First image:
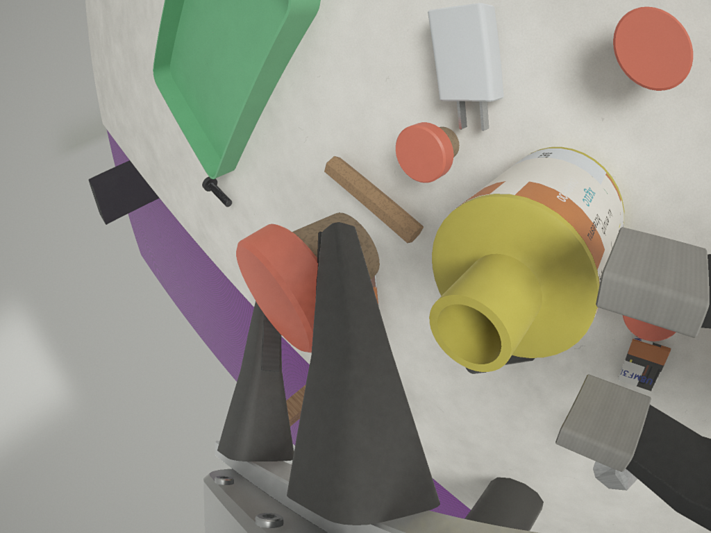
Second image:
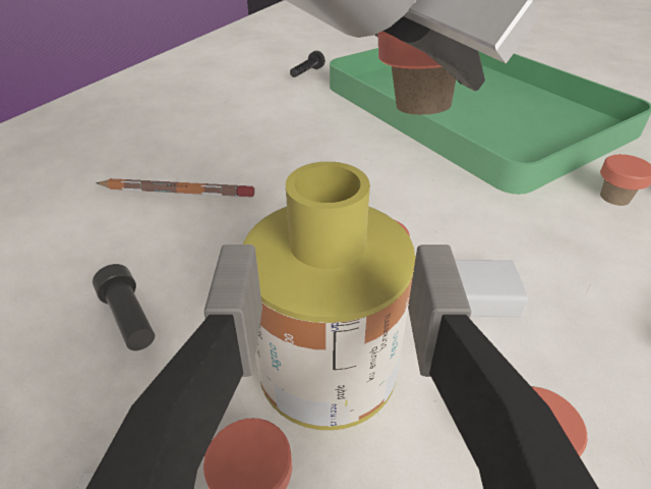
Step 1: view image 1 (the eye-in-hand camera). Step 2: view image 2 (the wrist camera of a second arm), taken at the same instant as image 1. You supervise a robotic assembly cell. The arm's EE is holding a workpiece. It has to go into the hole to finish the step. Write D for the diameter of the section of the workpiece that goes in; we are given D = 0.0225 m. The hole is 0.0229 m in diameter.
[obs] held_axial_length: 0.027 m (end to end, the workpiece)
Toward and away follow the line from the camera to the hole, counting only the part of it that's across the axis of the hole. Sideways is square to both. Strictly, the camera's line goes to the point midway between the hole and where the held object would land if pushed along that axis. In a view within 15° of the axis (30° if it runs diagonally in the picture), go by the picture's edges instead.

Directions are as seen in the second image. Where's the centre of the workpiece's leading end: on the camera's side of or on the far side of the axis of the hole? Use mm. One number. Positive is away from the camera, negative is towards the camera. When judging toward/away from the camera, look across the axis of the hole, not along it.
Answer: 28
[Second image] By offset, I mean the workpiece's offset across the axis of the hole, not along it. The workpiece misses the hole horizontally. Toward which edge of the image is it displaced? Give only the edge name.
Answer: right
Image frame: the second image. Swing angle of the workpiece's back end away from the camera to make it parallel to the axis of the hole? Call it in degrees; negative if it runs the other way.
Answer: -6.0
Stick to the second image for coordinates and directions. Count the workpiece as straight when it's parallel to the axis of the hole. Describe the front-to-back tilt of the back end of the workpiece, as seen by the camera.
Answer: Leaning away from the camera
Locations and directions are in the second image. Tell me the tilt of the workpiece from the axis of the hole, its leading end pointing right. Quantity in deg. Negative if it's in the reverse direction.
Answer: 5.5
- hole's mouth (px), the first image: (468, 335)
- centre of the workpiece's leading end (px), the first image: (353, 245)
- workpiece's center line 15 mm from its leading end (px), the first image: (308, 275)
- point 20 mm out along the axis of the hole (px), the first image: (432, 377)
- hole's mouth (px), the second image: (327, 183)
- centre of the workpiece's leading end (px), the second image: (423, 105)
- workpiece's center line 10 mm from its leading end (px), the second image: (424, 77)
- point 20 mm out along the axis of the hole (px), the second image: (327, 130)
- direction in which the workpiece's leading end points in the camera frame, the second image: [0.09, 0.83, 0.55]
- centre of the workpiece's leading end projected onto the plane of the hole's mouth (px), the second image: (417, 148)
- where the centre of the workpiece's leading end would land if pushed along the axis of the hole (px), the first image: (393, 219)
